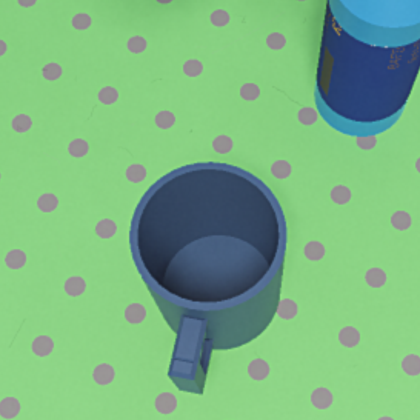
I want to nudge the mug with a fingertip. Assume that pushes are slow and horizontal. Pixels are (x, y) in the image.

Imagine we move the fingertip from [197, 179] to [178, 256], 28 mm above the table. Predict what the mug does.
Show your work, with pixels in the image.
In the image, it goes mostly down.
The center of mass is at [212, 281].
The push's line passes left of the center of mass.
Pushing down, left of the center of mass, turns it counterclockwise.
Answer: It slides, and turns counterclockwise by about 40° (seen from above).
